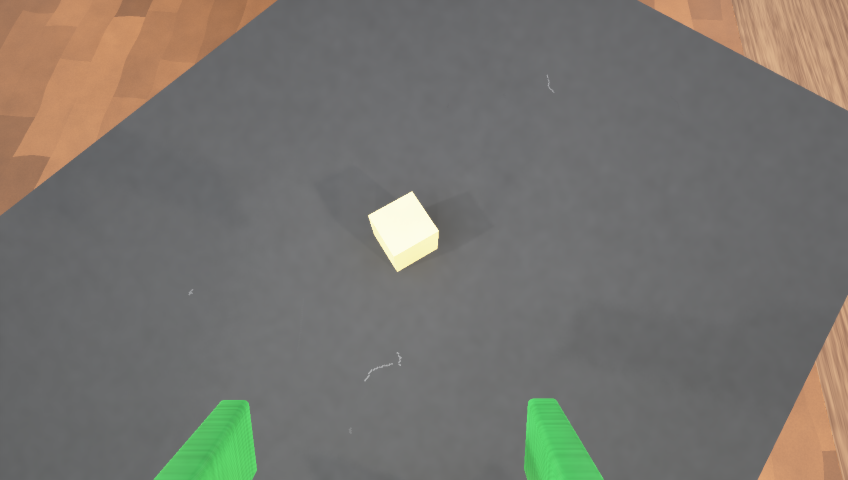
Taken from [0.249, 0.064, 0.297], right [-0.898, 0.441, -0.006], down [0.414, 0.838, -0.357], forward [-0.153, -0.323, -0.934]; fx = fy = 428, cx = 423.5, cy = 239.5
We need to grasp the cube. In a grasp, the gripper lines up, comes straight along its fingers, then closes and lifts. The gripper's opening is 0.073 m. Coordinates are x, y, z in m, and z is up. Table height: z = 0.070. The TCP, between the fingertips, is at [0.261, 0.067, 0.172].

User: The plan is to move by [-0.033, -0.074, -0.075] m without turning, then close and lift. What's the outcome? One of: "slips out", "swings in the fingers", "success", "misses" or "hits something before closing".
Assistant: slips out
